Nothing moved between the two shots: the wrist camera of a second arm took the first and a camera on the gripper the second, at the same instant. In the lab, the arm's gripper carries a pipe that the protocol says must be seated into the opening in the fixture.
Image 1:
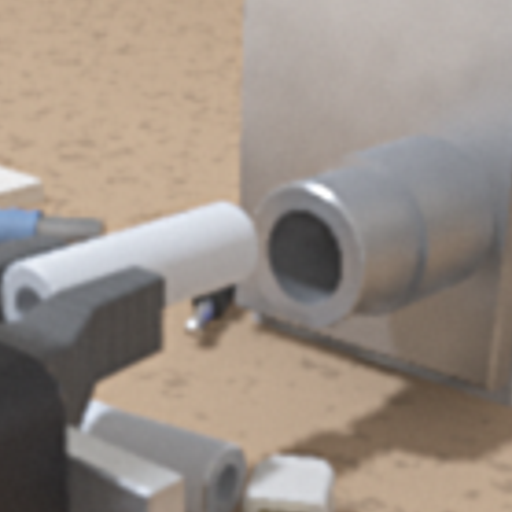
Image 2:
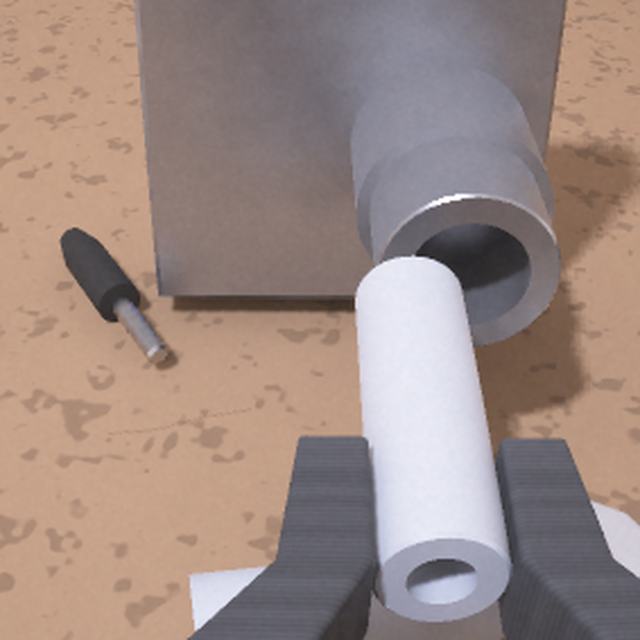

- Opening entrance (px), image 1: [304, 257]
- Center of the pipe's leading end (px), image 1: [228, 242]
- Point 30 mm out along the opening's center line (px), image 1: [188, 299]
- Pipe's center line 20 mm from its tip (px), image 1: [147, 269]
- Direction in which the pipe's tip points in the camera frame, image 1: [0.65, -0.34, 0.68]
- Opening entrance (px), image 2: [469, 276]
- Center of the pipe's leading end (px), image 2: [409, 301]
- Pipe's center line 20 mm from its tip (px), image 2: [422, 405]
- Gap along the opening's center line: 10 mm
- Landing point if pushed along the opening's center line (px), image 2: [403, 258]
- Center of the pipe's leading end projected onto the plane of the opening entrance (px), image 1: [264, 230]
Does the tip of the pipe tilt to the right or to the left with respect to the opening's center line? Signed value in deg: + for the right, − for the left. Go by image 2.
0
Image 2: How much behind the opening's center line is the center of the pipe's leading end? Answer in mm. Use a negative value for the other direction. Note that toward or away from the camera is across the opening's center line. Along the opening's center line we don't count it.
-5
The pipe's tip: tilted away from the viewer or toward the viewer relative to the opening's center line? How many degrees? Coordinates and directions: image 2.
0 degrees
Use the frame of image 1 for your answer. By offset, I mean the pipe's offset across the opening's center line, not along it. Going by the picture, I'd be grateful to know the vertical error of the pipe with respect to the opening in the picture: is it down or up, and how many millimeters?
Up, 7 mm
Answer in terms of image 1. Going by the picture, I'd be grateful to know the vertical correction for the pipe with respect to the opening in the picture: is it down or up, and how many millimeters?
Down, 7 mm
